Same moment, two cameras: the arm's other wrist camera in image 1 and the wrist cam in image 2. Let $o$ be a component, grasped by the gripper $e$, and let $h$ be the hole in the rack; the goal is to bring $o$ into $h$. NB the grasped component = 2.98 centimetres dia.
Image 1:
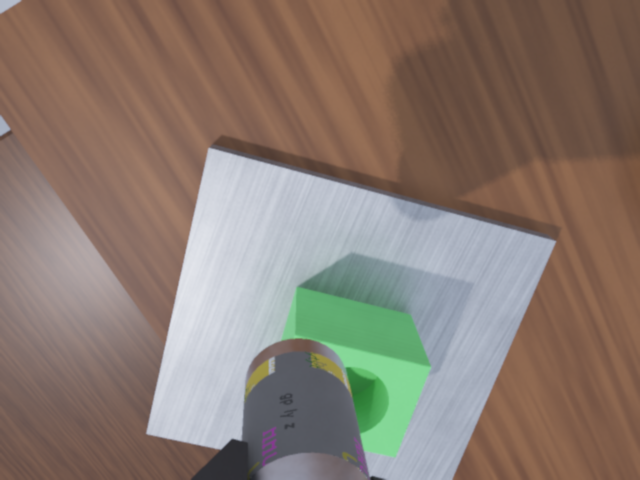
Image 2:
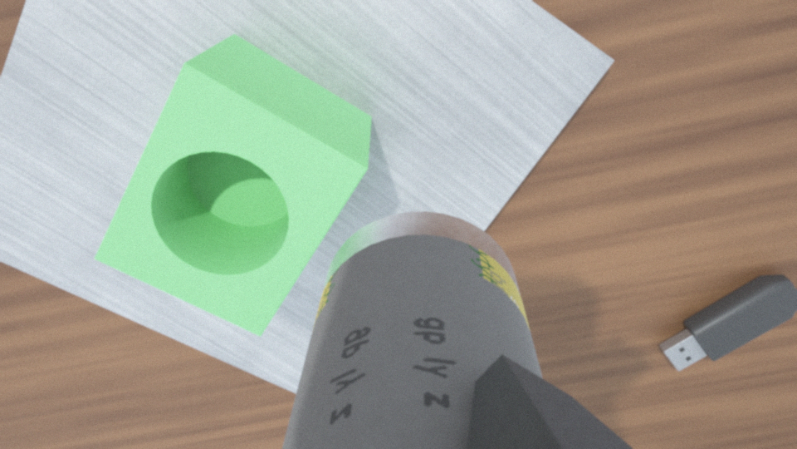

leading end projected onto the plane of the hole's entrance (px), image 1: (297, 310)
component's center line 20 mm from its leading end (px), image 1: (299, 423)
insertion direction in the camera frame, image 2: [-0.02, -0.43, 0.90]
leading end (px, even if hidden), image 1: (296, 378)

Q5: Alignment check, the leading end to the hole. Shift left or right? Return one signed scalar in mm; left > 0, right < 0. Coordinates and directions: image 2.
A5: +40
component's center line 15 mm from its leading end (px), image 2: (420, 352)
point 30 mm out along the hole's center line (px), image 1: (355, 454)
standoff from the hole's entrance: 45 mm
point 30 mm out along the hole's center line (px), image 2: (179, 284)
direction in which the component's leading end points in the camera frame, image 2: [0.03, -0.47, 0.88]
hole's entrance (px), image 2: (220, 216)

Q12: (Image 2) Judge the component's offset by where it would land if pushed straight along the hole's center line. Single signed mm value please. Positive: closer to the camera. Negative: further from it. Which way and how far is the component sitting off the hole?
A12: 20
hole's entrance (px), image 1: (349, 402)

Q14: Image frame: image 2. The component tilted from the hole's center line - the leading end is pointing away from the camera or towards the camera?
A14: towards

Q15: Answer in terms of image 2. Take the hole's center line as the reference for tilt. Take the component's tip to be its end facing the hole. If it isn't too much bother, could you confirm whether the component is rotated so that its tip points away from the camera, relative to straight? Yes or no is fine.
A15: No

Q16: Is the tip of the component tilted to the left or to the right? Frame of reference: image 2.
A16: The tip is tilted to the right.

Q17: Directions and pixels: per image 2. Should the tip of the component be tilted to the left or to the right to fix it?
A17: The tip should be tilted to the left.
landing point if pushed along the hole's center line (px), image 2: (409, 184)
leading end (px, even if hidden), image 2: (420, 289)
